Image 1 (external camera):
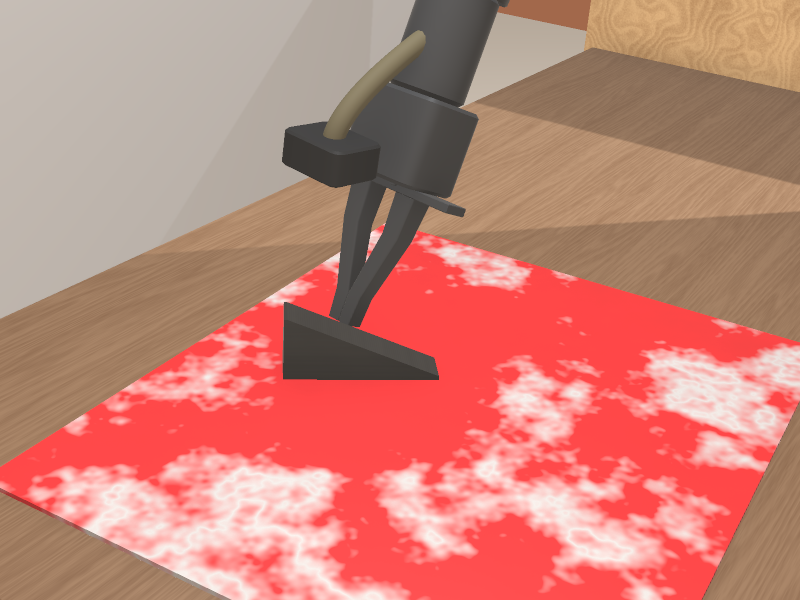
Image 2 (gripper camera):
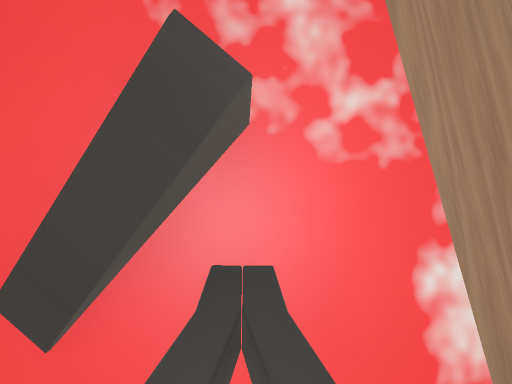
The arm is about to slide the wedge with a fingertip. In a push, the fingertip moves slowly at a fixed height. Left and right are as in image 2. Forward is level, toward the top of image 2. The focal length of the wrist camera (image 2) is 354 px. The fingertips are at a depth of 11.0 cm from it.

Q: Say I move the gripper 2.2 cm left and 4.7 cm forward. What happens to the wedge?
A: It slides, and turns counterclockwise by about 20° (seen from above).

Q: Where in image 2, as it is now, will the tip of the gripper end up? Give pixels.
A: (173, 133)

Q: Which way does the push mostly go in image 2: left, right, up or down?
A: up
